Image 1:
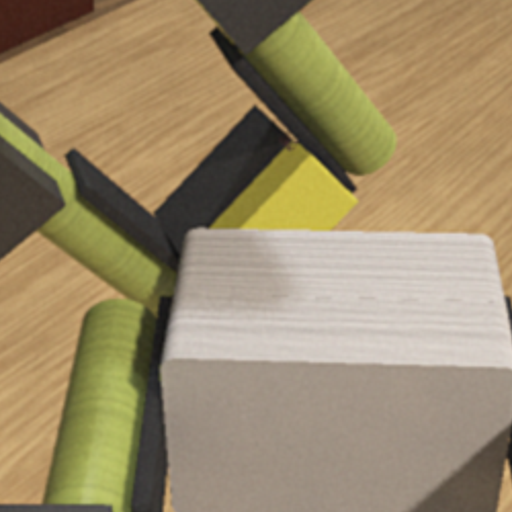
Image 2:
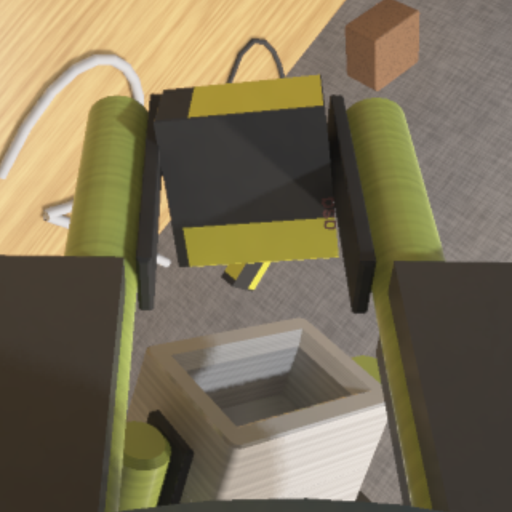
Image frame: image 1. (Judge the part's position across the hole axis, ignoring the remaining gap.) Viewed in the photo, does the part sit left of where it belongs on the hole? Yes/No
Yes

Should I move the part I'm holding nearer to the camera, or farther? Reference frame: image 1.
I should move it nearer.

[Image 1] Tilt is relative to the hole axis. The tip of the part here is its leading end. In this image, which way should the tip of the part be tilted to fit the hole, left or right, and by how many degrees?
Left, 21.9 degrees

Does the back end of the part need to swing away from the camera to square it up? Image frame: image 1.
No

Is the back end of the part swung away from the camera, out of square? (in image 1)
Yes

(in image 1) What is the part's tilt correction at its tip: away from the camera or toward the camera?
The tip needs 9.9° away from the camera.
